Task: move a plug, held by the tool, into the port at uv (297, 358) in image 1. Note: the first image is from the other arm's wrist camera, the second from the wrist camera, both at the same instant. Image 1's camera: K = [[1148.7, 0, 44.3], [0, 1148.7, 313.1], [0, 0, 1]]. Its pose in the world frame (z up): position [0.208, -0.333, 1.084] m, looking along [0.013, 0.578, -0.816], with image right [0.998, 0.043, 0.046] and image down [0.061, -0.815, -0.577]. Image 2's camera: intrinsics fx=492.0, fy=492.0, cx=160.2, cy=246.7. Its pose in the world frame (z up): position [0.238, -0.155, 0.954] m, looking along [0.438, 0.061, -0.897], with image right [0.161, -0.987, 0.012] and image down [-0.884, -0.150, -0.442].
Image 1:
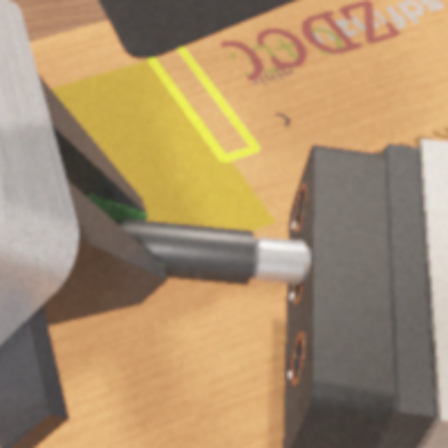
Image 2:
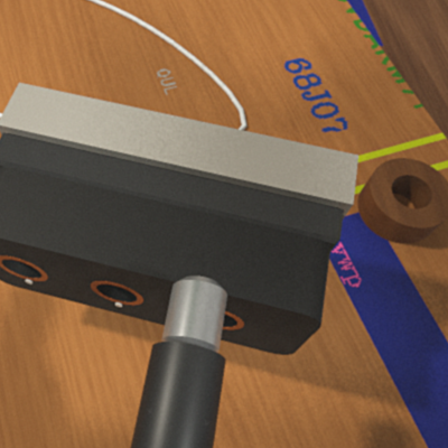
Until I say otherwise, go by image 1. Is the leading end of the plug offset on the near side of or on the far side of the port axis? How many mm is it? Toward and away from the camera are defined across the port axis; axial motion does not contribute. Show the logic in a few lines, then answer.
Image 1: tip at [306, 263], port at [297, 358]
Image 2: tip at [201, 284], port at [215, 318]
Let g be the gap along the axis, d the offset away from image 1's camera, and s the offset downward in image 1
s ≈ -24.2 mm
In image 1 it looks 1.1 mm out along the axis: 0.98 g + 0.17 d + 0.01 s = 1.1
In image 2 it looks -4.2 mm across the axis (right is positive): -0.64 d + 0.77 s = -4.2
Solving: g = 5.3 mm, d = -22.6 mm
So: near side, 22.6 mm
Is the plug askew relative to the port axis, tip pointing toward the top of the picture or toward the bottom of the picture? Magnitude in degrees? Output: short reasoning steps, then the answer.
Tip at [306, 263]
30 mm back along its center line: [184, 252]
If it were straight, that would be at [184, 246]
The difference has a component of 5.6 px toward the bottom of the picture
At about 4.08 px/mm, that's 5.6 / 4.08 = 1.4 mm
Its rear end leans asin(1.4 / 30) = 3° that way, so its tip points toward the top of the picture
So: up, 3°
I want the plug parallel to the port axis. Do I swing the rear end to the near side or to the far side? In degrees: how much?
far side, 2°
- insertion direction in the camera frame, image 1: [0.99, 0.14, -0.04]
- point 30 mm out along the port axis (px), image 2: [188, 438]
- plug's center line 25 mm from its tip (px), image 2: [177, 416]
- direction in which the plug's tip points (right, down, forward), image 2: [0.20, -0.88, 0.44]
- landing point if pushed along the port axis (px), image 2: [207, 260]
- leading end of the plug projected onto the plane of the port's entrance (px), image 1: [328, 266]
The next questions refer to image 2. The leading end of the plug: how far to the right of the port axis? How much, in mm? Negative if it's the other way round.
-4.9
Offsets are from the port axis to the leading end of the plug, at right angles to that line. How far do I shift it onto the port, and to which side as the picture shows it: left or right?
4.9 mm to the right
